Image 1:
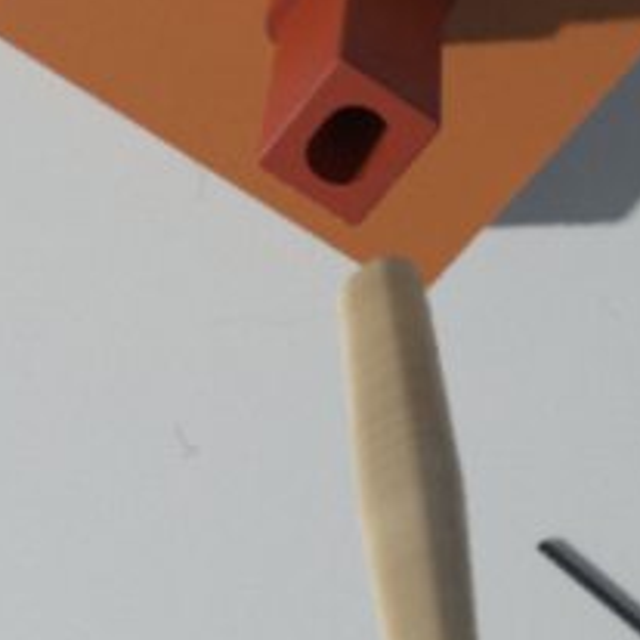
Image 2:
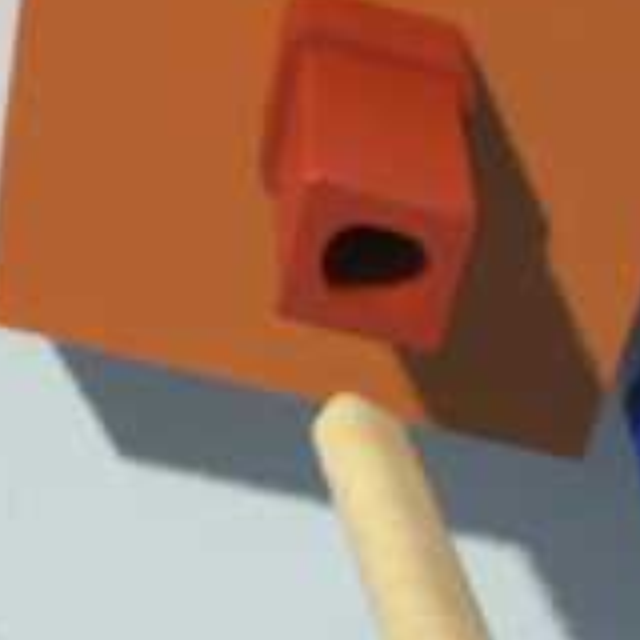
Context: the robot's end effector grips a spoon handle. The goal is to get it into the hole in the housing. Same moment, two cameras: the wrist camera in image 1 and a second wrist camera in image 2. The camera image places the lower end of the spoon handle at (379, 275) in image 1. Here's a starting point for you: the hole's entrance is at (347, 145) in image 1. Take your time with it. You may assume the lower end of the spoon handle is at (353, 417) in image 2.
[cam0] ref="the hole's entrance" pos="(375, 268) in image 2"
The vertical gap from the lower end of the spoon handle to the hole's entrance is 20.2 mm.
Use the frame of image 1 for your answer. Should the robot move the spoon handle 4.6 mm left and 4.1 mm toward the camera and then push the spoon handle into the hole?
Not yet. Tilt the spoon handle's tail end 5 degrees left and 8 degrees away from the camera, pivoting on its leading end. Turn it 21 degrees counterclockwise, as seen from its tail end. Then make that move, and push it straight in.
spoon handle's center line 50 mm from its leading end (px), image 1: (416, 530)
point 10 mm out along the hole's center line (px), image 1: (343, 190)
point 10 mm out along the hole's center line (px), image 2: (378, 311)
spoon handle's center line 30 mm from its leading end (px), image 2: (420, 595)
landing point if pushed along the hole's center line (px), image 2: (349, 324)
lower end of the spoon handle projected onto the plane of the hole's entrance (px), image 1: (385, 180)

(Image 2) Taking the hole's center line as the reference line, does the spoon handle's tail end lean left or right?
right

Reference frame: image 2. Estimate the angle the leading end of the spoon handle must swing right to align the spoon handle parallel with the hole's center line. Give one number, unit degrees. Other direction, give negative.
9
